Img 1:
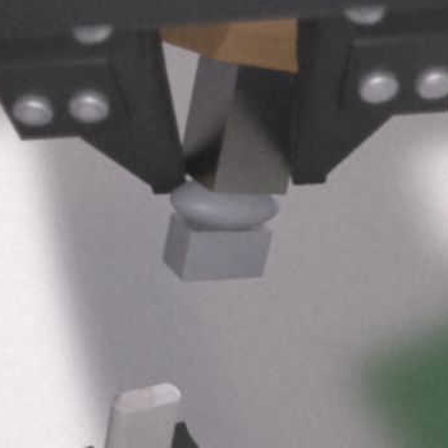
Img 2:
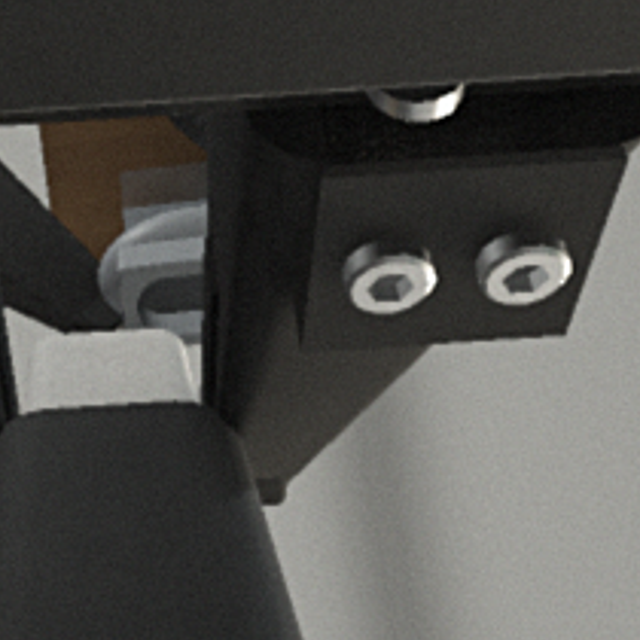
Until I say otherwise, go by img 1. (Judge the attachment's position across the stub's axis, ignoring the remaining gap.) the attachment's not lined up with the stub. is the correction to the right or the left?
to the left
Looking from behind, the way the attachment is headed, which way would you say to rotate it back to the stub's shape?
Counterclockwise.
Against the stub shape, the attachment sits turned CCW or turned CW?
CW
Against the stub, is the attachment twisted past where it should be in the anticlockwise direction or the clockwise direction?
clockwise
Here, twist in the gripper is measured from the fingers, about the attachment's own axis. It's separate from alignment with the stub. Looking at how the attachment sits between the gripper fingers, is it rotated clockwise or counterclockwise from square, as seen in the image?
Counterclockwise
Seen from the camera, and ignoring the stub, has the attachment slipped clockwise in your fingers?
No
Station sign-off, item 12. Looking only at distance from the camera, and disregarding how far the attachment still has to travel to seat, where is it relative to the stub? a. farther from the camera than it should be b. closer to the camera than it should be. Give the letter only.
a
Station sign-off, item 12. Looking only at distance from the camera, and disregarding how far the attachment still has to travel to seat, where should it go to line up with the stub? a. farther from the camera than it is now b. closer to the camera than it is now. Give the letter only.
b
